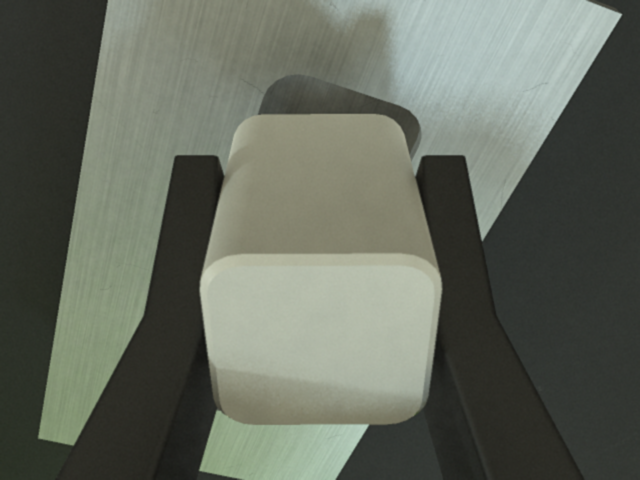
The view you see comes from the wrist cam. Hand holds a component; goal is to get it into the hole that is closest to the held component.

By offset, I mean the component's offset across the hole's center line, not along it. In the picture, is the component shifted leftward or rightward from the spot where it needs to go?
It's shifted leftward.

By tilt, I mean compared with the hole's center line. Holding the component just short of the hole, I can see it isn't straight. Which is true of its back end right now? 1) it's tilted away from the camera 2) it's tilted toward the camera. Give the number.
2

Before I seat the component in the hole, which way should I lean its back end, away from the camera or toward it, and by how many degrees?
Away from the camera, by 3 degrees.

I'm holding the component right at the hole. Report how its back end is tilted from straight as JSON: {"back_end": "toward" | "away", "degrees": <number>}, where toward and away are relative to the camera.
{"back_end": "toward", "degrees": 3}

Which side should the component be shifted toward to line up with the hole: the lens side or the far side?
the far side

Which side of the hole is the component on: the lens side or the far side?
the lens side

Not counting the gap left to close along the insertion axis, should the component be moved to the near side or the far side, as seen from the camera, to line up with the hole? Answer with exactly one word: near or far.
far

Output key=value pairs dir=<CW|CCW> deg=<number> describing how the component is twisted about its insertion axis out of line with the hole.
dir=CCW deg=19

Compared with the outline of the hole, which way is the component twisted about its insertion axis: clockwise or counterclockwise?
It's twisted counterclockwise.
